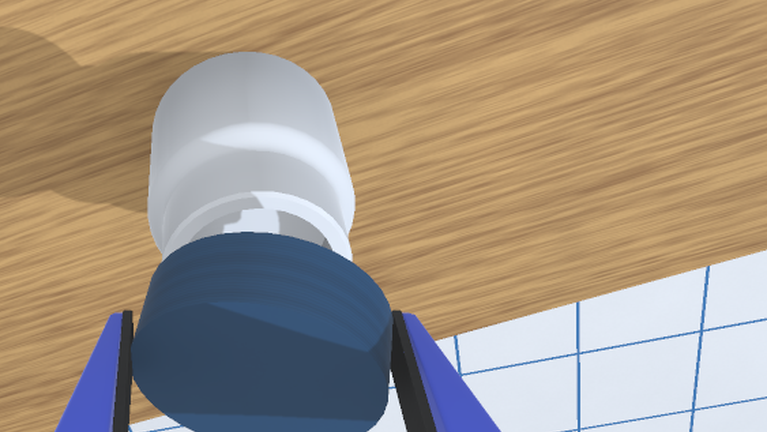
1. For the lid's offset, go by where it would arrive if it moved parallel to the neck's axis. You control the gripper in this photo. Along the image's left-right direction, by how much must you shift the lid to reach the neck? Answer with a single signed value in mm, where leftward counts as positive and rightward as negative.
+1.3 mm
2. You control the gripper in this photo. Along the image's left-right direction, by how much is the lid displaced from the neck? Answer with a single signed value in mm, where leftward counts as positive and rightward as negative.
-1.3 mm
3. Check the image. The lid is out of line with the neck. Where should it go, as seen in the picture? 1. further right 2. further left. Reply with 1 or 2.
2
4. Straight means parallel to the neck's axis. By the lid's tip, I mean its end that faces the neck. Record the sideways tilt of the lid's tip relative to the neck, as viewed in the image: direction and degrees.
Right, 13°
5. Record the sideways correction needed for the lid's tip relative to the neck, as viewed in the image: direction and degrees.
Left, 13°
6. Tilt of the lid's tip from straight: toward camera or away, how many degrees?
Toward, 10°
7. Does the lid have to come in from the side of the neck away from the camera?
No
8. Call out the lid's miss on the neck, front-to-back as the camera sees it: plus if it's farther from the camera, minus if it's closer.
-7.5 mm
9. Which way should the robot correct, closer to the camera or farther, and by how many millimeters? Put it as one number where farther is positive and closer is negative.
+7.5 mm
